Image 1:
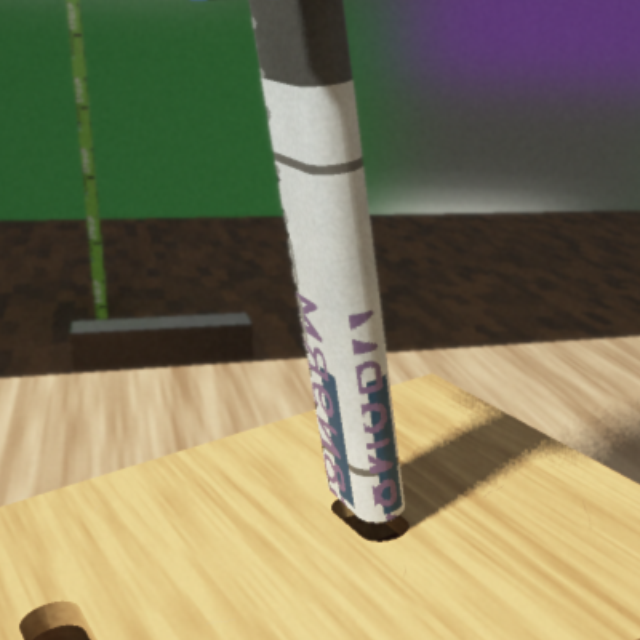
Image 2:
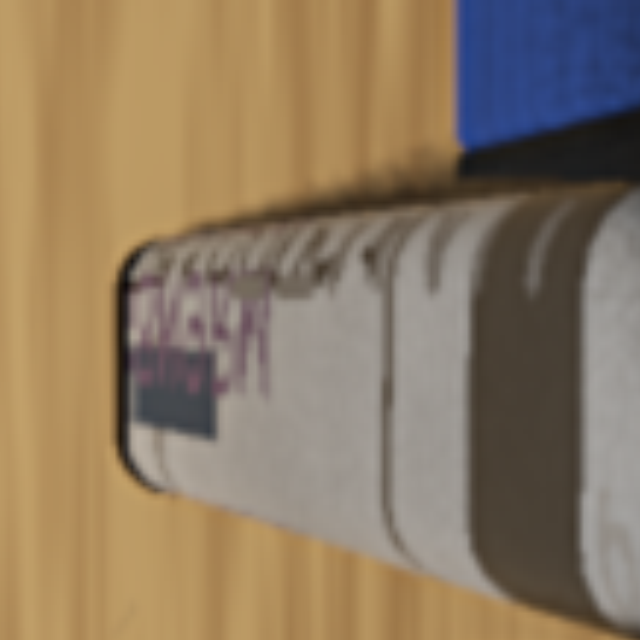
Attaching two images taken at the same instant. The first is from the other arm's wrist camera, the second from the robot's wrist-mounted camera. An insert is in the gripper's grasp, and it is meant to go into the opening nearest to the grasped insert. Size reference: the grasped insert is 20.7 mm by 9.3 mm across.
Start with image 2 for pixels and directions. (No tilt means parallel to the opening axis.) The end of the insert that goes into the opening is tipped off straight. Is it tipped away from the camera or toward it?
away

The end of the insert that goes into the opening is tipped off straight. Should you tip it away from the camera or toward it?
toward

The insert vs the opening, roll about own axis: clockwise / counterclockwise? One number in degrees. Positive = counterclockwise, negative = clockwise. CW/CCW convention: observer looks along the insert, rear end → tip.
-1

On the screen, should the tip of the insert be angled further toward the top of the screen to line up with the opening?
No

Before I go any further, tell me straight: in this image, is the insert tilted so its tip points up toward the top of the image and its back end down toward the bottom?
Yes

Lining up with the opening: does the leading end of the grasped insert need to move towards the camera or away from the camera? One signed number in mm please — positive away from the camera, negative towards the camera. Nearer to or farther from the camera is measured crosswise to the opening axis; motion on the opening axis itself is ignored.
0
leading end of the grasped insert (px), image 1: (366, 500)
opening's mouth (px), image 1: (369, 516)
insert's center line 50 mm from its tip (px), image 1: (330, 251)
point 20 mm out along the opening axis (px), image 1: (358, 423)
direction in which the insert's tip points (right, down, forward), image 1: [0.07, 0.89, 0.46]
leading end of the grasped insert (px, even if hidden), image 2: (183, 363)
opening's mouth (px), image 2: (172, 365)
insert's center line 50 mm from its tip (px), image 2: (379, 383)
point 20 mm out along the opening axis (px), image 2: (246, 361)
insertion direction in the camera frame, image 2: [-0.12, 0.04, 0.99]
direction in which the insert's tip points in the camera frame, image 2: [-0.08, 0.00, 1.00]
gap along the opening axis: 4 mm
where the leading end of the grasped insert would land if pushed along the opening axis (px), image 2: (171, 364)
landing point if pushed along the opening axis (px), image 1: (368, 516)
